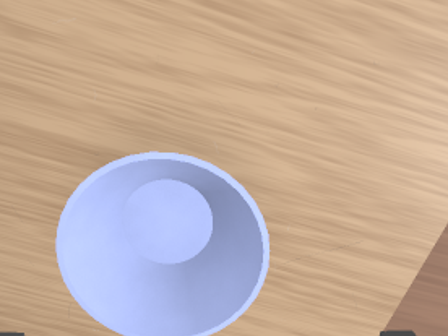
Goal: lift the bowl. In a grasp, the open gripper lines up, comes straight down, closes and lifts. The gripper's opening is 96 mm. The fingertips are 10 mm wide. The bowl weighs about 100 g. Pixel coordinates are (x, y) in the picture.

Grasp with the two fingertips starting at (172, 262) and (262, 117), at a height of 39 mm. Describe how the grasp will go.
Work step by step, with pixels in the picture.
Way in: clear.
The fingers overlap it by 13 mm from their tips.
Width at the pads: 11 mm
Once gripped, the pads press on it about 15° from head-on.
Weight: about 100 g
Center of mass: (165, 236), 55 mm horizontally from the middle of where it's gripped
That's more twist than the pads can resist.
Answer: It swings in the fingers, since they grip too far from its center of mass.
